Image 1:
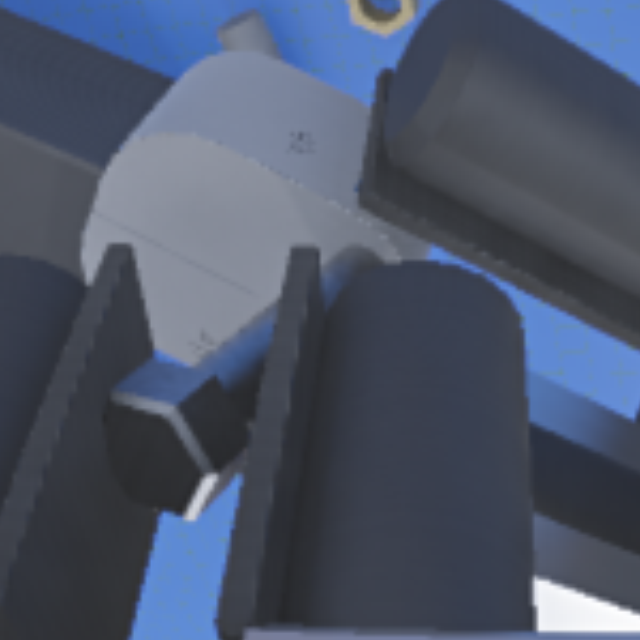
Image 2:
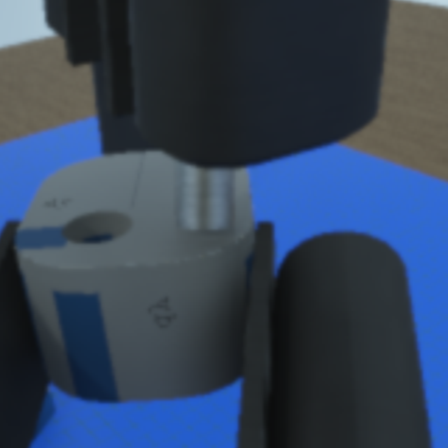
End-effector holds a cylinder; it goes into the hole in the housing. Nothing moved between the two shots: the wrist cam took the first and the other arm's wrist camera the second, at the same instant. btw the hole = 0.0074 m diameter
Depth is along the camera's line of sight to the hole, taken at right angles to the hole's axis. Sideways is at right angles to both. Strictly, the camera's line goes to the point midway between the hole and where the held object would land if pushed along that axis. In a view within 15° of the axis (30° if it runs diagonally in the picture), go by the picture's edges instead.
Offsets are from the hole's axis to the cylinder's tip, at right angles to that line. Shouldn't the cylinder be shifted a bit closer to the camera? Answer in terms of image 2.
No

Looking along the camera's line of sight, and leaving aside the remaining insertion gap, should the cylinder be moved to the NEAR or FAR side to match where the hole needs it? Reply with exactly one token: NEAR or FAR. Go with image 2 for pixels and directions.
FAR

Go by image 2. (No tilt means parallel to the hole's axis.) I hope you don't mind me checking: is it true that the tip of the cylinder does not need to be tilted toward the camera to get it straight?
Yes

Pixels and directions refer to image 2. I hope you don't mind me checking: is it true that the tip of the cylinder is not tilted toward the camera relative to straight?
No
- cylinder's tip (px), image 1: (361, 277)
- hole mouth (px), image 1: (286, 340)
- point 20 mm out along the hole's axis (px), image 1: (212, 503)
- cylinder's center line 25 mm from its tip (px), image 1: (188, 425)
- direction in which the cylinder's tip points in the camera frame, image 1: [0.37, -0.39, 0.84]
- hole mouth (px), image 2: (97, 226)
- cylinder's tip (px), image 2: (205, 224)
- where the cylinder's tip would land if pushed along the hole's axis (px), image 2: (206, 232)
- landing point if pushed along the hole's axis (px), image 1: (364, 270)

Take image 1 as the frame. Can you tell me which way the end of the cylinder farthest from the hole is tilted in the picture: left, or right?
Left

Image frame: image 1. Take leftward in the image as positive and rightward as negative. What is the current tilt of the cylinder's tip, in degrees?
-15.8°
